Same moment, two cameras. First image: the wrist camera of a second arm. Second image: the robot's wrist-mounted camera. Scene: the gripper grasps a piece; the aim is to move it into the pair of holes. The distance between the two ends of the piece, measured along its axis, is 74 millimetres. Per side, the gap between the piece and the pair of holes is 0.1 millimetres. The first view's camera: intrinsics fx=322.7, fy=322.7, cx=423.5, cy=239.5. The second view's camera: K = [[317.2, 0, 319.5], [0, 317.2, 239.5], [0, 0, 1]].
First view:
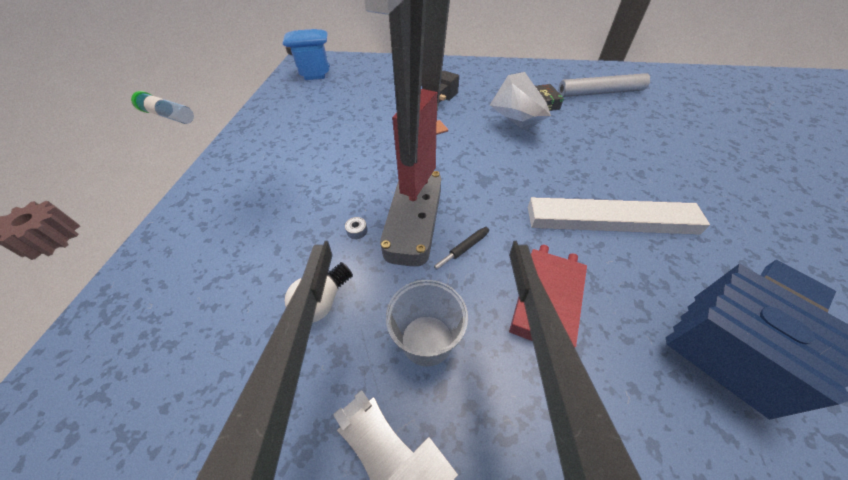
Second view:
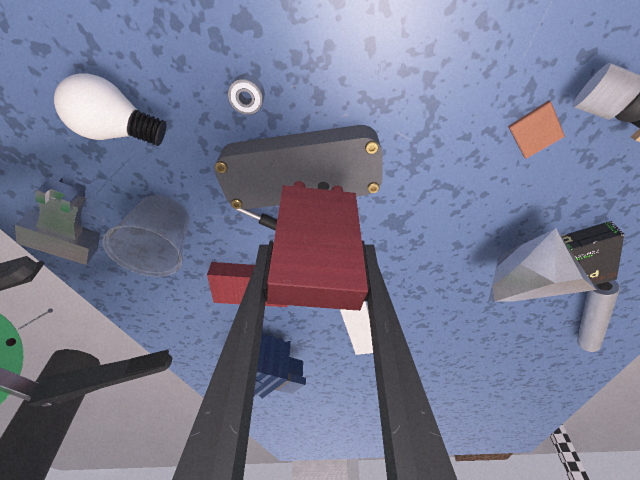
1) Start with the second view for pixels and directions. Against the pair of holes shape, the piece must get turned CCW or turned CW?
CCW
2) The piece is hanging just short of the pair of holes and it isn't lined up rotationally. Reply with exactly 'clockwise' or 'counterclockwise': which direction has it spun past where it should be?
clockwise
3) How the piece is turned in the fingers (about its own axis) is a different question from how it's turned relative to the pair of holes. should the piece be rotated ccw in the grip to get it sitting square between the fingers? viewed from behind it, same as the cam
yes
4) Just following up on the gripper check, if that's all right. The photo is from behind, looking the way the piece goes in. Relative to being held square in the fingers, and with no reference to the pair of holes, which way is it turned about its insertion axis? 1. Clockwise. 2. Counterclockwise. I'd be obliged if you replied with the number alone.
1
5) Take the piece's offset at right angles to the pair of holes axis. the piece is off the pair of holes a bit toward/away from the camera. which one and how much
toward, 7.2 mm
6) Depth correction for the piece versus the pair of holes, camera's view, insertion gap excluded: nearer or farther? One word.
farther
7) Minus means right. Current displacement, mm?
-7.1 mm
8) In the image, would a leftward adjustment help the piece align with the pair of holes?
Yes
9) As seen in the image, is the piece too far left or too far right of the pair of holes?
Too far right
